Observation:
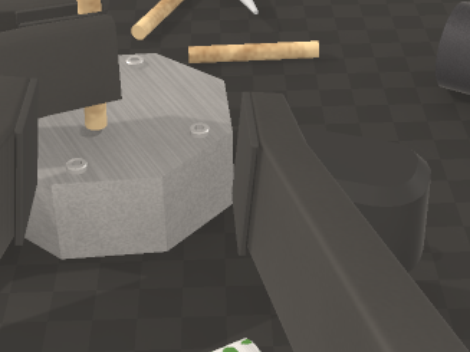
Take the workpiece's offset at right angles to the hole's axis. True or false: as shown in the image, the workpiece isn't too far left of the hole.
True
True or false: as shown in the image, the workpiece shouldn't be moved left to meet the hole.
False
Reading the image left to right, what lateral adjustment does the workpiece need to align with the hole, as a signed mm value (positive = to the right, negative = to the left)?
-2 mm
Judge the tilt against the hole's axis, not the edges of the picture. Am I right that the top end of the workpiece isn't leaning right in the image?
No
